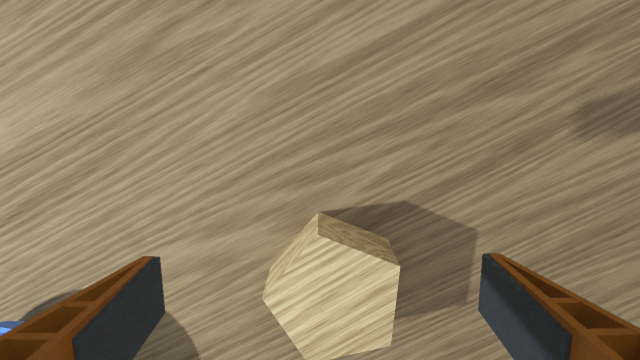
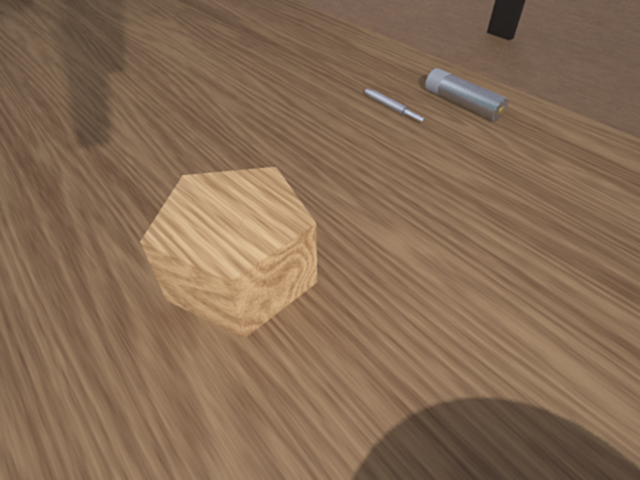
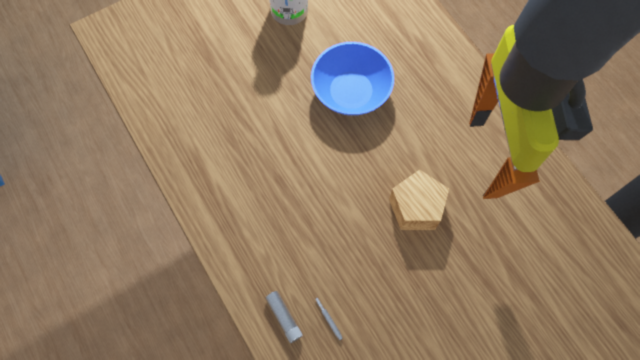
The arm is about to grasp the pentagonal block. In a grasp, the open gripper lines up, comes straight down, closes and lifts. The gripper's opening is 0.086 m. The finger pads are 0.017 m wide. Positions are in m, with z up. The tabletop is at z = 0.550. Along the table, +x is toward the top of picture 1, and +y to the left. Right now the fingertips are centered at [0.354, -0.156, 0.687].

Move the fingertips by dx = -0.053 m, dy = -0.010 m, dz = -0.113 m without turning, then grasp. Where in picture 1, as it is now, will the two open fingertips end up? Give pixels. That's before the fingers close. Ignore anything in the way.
[261, 279] and [413, 278]

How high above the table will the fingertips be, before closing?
0.023 m

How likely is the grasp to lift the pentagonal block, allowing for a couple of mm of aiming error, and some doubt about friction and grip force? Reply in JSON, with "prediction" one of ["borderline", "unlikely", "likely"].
{"prediction": "likely"}

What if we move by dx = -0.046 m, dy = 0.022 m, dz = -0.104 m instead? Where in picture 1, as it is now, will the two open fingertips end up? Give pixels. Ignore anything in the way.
[200, 275] and [359, 274]

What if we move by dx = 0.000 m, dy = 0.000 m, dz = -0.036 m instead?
[200, 238] and [441, 236]

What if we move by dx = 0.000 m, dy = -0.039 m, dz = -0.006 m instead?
[306, 274] and [605, 271]

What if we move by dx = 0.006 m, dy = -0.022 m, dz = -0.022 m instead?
[256, 237] and [524, 234]

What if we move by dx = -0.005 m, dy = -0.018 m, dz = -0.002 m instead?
[230, 295] and [537, 293]

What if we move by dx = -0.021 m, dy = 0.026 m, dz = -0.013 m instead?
[101, 328] and [375, 326]

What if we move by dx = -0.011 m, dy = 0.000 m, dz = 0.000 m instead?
[166, 321] and [476, 318]

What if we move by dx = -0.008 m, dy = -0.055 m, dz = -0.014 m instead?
[359, 287] and [638, 284]
